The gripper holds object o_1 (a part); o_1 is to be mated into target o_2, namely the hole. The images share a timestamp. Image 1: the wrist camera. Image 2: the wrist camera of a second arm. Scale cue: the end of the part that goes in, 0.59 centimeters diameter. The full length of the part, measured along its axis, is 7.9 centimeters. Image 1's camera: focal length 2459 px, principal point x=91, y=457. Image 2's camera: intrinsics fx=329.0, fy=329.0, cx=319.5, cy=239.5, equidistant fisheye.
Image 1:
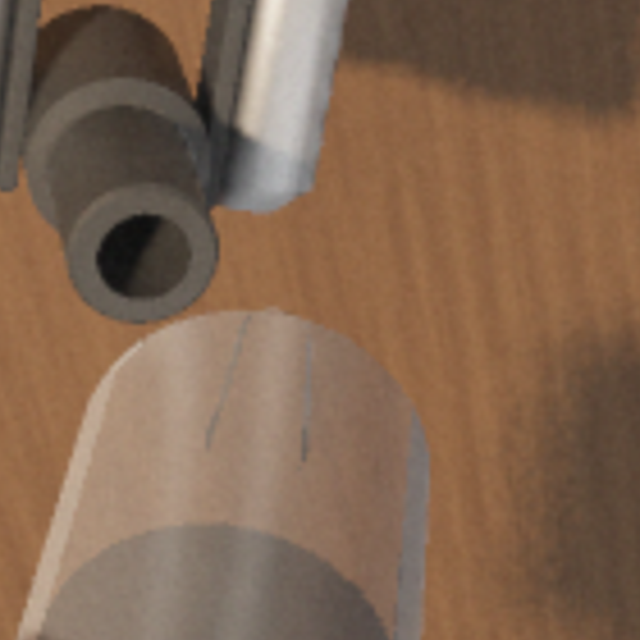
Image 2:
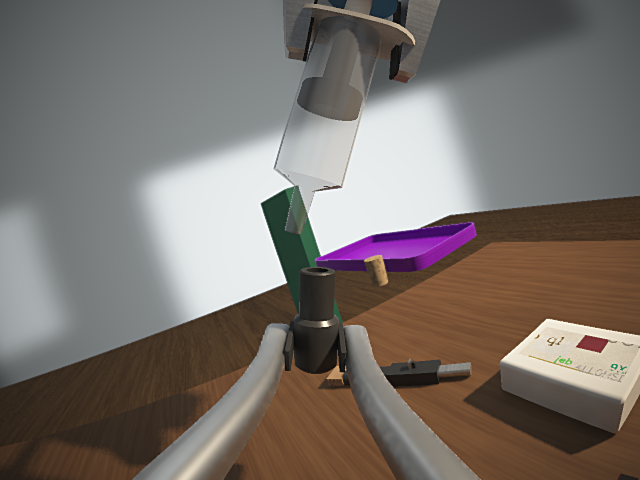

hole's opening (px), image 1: x=143, y=257
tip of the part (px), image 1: x=274, y=343
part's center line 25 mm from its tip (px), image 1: x=236, y=557
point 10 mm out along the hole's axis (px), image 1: x=163, y=328
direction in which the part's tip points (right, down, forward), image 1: [0.14, -0.49, 0.86]
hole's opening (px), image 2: x=317, y=270
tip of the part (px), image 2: x=293, y=232
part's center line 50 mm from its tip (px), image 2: x=339, y=68
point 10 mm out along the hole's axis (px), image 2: x=318, y=235
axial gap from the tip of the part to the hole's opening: 10.6 mm
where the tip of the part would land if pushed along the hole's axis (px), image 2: x=292, y=269
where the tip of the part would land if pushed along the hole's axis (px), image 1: x=247, y=268
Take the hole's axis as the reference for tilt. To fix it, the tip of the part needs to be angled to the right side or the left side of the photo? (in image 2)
It needs to be angled to the right side.
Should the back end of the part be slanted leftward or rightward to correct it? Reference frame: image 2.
It should be slanted leftward.
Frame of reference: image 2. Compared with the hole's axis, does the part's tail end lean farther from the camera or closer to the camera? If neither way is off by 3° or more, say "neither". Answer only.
neither
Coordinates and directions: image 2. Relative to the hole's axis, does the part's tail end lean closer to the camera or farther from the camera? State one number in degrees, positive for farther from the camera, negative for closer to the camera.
1
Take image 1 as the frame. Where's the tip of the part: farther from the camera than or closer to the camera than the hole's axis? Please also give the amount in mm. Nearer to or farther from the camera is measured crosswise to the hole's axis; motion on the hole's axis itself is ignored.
farther, 3.1 mm
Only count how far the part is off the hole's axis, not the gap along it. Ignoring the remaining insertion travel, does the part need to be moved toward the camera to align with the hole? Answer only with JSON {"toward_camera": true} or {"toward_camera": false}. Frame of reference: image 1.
{"toward_camera": true}
